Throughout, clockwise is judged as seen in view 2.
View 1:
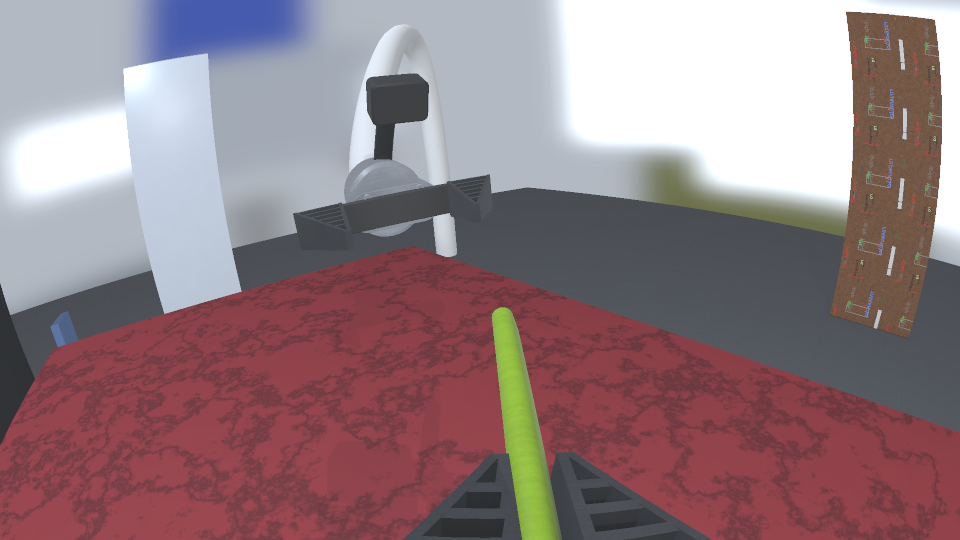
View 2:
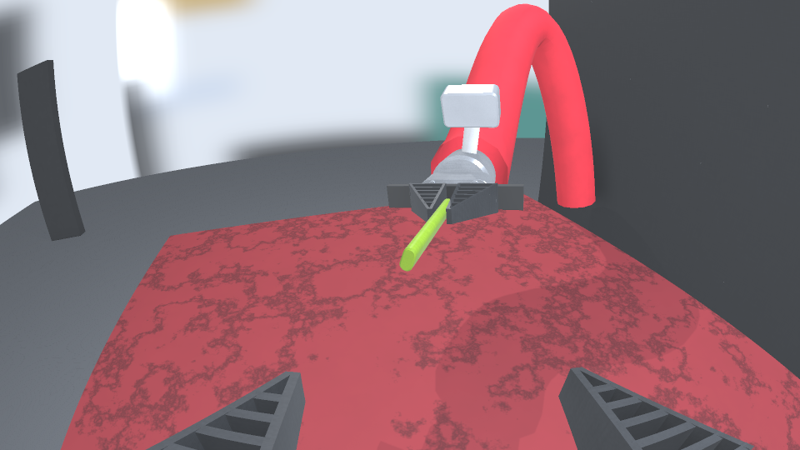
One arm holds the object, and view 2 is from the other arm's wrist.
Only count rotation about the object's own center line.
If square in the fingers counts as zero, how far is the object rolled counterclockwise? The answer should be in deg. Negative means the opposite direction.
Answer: -22.2
